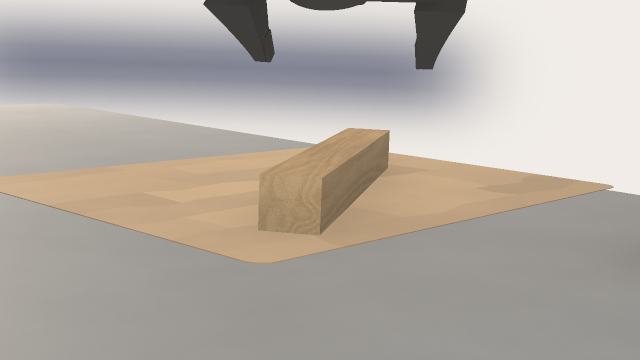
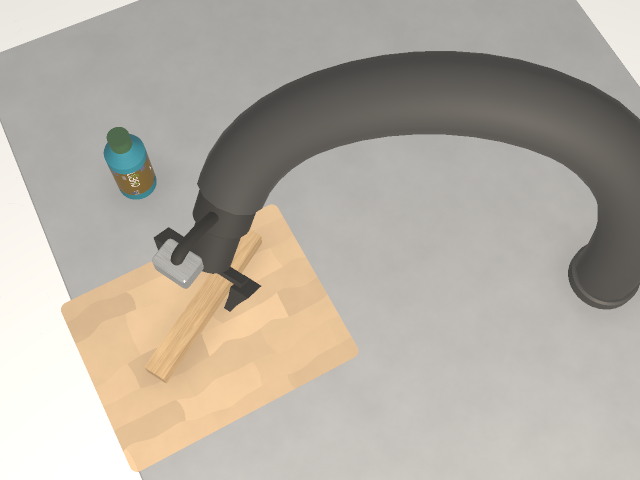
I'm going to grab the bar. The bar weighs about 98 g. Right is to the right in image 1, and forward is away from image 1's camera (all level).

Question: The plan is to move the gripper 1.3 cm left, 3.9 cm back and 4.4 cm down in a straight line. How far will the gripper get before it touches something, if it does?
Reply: All the way
